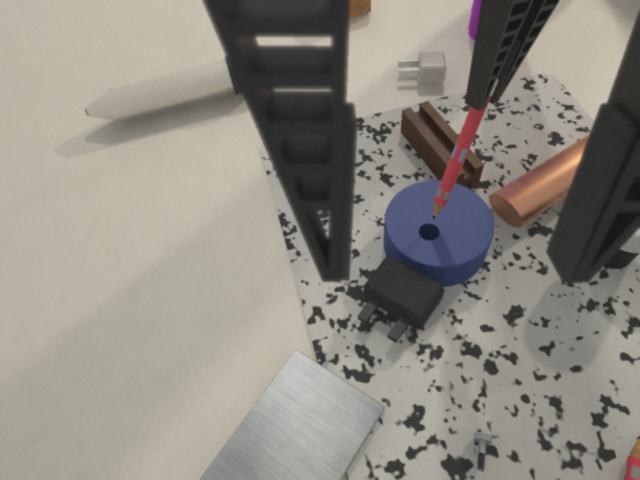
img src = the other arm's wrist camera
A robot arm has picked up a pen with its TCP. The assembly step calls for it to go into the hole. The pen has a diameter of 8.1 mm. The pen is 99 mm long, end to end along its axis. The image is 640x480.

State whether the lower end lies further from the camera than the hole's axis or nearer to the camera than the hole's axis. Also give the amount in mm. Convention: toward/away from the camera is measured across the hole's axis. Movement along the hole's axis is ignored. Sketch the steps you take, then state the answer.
Lower end at [433, 218], hole at [429, 231]
Gap along the axis ≈ 4.9 mm
Pushed straight in, it lands at [432, 223]
Its miss has a component of 9.1 px further from the camera
Scale that way ≈ 1.24 px/mm
Offset = 9.1 / 1.24 = 7.3 mm
Final answer: 7.3 mm further
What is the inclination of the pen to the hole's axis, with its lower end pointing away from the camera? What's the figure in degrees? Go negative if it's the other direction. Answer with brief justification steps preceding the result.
Lower end at [433, 218]
50 mm back along its center line: [459, 154]
If it were straight, that would be at [443, 166]
The difference has a component of 16.1 px further from the camera
At about 1.29 px/mm, that's 16.1 / 1.29 = 12.5 mm
Its rear end leans asin(12.5 / 50) = 14° that way, so its lower end points nearer to the camera
Final answer: -14
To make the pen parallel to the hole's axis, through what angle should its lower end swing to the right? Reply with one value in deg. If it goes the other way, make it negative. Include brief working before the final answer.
Lower end at [433, 218]
50 mm back along its center line: [459, 154]
If it were straight, that would be at [443, 166]
The difference has a component of 14.2 px to the right
At about 1.8 px/mm, that's 14.2 / 1.8 = 7.9 mm
Its rear end leans asin(7.9 / 50) = 9° that way, so its lower end points to the left
Final answer: +9
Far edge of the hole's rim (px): [430, 223]
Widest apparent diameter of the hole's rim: 21 px
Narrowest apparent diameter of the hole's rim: 17 px
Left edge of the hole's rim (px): [418, 230]
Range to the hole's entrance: 33.2 cm
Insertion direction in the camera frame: [0.08, 0.56, 0.82]
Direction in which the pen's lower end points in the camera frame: [-0.14, 0.71, 0.69]
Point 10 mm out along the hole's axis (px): [430, 222]
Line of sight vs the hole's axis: 36°
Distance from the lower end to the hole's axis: 7.4 mm
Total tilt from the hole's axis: 17°
